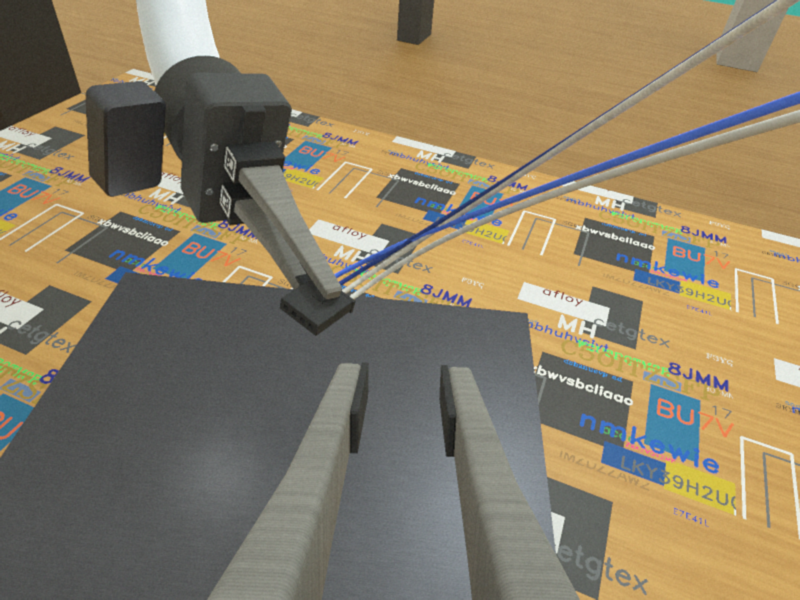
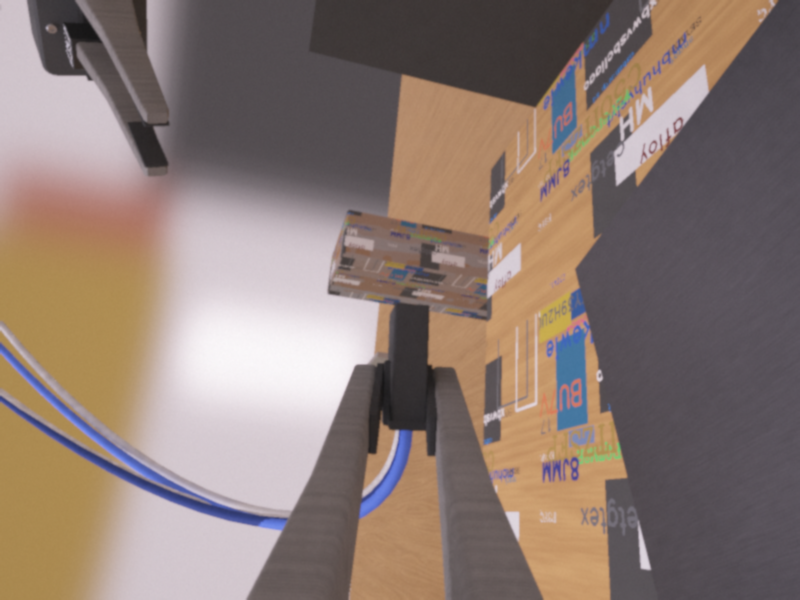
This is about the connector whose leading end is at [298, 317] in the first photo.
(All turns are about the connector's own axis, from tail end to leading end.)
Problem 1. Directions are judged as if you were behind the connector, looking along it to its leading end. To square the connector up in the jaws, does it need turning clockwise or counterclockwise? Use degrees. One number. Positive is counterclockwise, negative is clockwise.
4
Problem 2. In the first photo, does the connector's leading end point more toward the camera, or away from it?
Toward
